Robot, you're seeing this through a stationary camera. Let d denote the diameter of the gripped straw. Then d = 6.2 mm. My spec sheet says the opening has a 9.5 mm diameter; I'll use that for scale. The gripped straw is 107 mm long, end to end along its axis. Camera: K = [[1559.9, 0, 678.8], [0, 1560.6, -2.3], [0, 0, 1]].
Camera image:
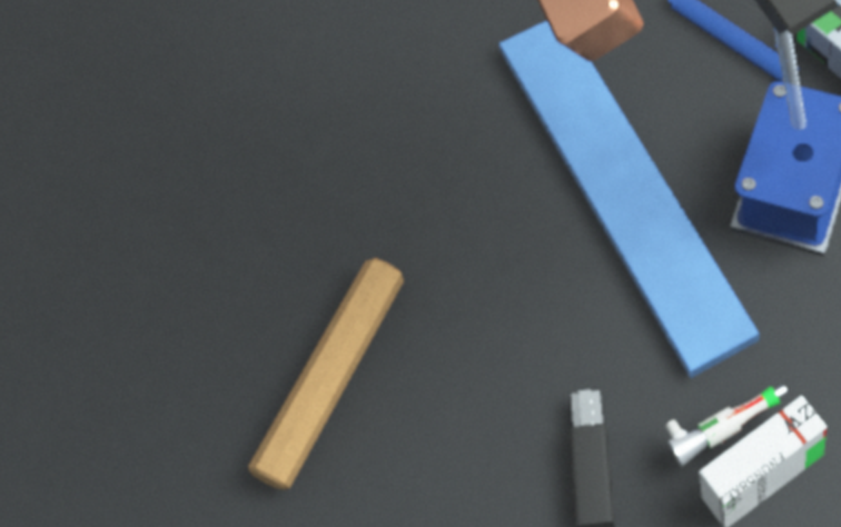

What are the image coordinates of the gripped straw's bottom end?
(798, 123)
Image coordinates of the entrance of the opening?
(802, 152)
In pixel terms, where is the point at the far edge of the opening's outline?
(803, 143)
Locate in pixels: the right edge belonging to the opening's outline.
(813, 153)
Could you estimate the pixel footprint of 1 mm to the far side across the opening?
2.0
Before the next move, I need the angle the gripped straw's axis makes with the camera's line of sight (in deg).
36 degrees
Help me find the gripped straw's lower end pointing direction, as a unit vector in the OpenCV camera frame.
[0.16, 0.64, 0.75]
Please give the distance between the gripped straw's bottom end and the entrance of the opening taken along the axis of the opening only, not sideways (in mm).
27.3 mm
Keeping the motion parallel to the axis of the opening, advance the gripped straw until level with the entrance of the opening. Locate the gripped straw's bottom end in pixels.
(797, 154)
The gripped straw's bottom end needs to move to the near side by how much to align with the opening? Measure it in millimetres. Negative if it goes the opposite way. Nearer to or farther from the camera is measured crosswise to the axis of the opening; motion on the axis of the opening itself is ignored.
-1.0
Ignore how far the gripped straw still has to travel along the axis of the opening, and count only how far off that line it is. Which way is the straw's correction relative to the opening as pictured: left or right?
Right
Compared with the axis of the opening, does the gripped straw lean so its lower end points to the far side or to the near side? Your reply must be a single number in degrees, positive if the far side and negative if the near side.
-6
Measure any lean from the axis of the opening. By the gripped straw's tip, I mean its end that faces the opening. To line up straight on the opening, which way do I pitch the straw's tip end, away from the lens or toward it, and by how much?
Away from the lens, 6°
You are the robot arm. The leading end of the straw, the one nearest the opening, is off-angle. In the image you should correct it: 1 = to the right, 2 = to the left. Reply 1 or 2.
2
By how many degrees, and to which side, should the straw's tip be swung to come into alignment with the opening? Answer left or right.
7 degrees, left
